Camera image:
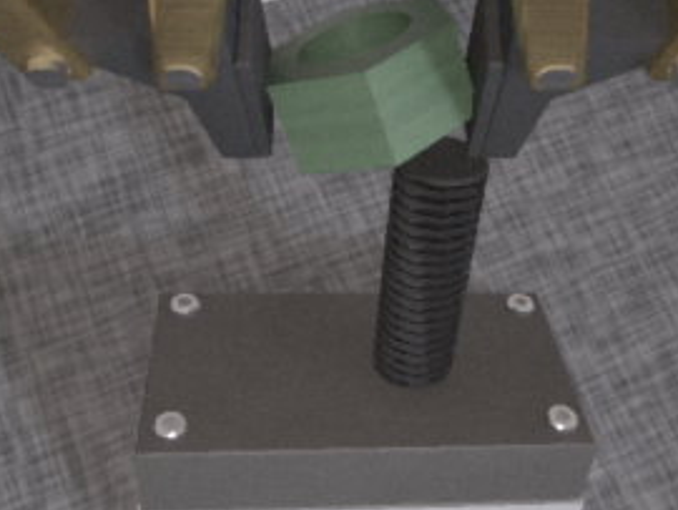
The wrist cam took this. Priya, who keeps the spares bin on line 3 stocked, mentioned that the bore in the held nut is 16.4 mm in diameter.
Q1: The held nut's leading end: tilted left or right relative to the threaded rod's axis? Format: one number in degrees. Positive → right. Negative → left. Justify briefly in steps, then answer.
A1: Leading end at (383, 124)
10 mm back along its center line: (361, 61)
If it were straight, that would be at (390, 60)
The difference has a component of 28.2 px left
At about 7.26 px/mm, that's 28.2 / 7.26 = 3.9 mm
Its rear end leans asin(3.9 / 10) = 23° that way, so its leading end points right
Answer: +23
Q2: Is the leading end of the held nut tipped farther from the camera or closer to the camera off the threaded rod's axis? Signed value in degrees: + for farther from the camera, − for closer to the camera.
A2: -2
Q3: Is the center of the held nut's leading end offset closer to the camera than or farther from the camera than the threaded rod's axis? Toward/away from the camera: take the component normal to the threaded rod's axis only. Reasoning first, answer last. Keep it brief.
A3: Leading end at (383, 124), threaded rod at (442, 156)
Gap along the axis ≈ 12.0 mm
Pushed straight on, it lands at (376, 194)
Its miss has a component of 46.0 px closer to the camera
Scale that way ≈ 3.26 px/mm
Offset = 46.0 / 3.26 = 14.1 mm
Answer: closer
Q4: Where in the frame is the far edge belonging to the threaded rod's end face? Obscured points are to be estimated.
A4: (443, 135)
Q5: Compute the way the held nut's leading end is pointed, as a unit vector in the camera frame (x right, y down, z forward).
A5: [0.31, 0.82, 0.49]
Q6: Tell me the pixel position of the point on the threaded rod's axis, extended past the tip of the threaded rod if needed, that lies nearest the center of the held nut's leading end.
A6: (452, 90)
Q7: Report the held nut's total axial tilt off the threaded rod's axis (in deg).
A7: 23
